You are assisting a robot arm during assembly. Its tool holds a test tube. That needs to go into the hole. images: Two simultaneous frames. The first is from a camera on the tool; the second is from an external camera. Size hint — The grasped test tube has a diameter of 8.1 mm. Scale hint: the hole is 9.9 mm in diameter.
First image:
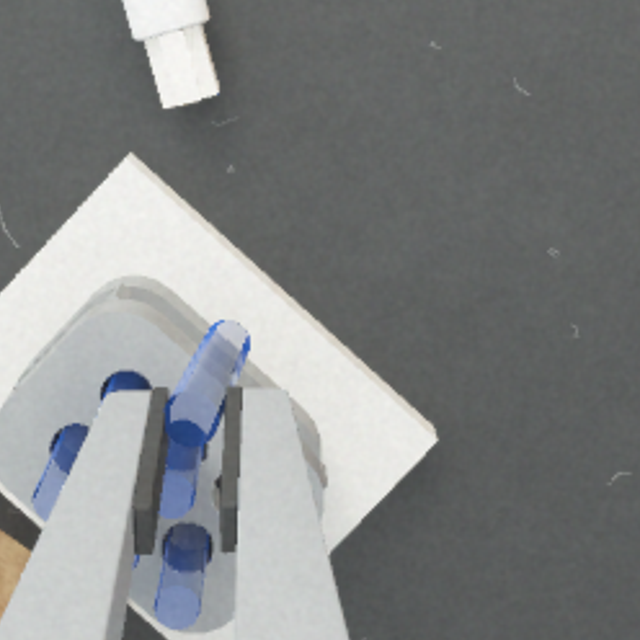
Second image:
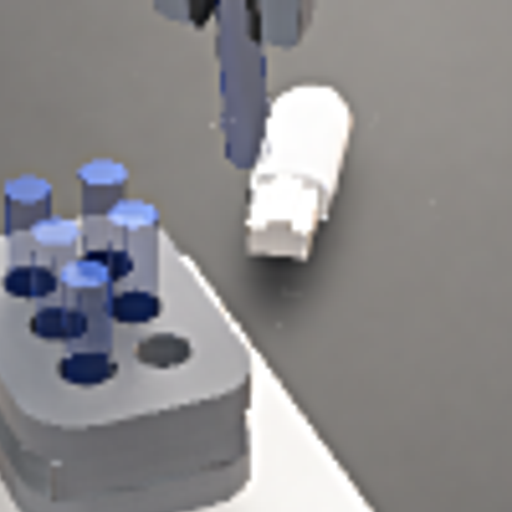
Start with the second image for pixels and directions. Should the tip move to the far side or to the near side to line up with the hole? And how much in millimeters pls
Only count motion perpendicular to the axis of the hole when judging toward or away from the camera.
near side, 33.6 mm

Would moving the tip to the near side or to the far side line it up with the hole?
near side

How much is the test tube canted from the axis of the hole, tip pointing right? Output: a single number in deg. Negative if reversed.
4.1

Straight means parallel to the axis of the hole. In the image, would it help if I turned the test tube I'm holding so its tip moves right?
No

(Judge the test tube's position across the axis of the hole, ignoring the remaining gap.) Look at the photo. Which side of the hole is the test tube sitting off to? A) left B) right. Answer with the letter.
B

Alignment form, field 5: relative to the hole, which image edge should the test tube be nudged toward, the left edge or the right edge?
Left edge

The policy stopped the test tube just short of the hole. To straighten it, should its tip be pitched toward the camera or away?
Its tip should be pitched away from the camera.

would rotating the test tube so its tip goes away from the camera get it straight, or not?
yes
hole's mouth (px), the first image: (237, 495)
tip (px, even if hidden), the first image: (228, 340)
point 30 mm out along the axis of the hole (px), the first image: (229, 583)
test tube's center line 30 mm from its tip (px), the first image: (197, 404)
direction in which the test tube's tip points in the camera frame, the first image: [0.10, -0.03, 0.99]
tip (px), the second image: (248, 158)
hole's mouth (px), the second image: (163, 350)
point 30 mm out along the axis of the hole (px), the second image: (162, 205)
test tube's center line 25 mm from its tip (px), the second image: (240, 31)
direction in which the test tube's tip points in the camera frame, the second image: [0.08, 0.81, 0.58]
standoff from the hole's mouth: 18.1 mm
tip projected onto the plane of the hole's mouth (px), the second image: (247, 243)
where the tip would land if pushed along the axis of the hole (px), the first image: (233, 307)

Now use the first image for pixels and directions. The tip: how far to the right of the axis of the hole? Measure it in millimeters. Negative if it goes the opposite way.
-5.0

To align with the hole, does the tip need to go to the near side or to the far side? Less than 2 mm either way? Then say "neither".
far side

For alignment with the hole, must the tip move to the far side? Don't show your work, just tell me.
yes

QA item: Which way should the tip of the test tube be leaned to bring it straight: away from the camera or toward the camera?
The tip should be leaned 1.5° toward the camera.

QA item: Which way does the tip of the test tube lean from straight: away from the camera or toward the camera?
The tip leans 1.5° away from the camera.
